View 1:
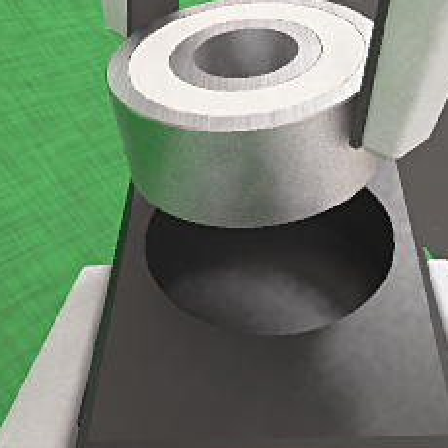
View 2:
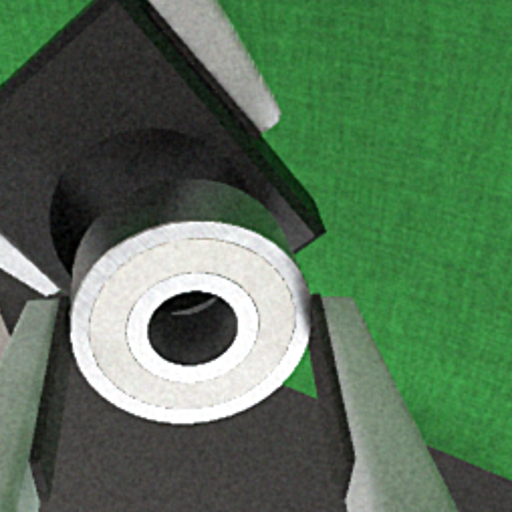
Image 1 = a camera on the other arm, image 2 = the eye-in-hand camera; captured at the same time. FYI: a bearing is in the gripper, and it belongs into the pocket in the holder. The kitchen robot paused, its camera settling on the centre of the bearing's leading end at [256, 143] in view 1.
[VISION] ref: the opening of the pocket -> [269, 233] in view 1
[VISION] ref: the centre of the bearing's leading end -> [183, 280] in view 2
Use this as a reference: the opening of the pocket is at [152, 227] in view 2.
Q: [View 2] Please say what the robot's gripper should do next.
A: Tilt the bearing's rear end 6° left, pivoting on its leading end. Move the bearing 6.8 mm left and 4.2 mm toward the camera. Then push it straight in.
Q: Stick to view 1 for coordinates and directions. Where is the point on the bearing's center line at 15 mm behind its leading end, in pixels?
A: [247, 63]
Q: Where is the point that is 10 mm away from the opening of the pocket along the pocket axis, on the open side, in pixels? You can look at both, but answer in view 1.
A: [269, 191]
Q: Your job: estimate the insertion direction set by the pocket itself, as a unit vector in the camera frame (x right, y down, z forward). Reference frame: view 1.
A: [0.01, 0.72, 0.70]
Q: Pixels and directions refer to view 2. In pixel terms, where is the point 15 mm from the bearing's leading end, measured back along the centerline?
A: [191, 323]
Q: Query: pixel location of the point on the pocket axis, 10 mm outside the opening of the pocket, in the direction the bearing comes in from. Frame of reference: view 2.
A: [150, 250]
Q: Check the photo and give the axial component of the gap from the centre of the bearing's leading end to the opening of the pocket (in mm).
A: 13.9 mm
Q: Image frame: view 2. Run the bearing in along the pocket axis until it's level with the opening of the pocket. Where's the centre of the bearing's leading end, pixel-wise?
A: [183, 246]
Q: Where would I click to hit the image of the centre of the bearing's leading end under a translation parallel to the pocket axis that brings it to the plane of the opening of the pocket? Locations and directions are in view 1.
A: [258, 203]
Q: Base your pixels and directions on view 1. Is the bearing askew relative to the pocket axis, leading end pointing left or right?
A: Right
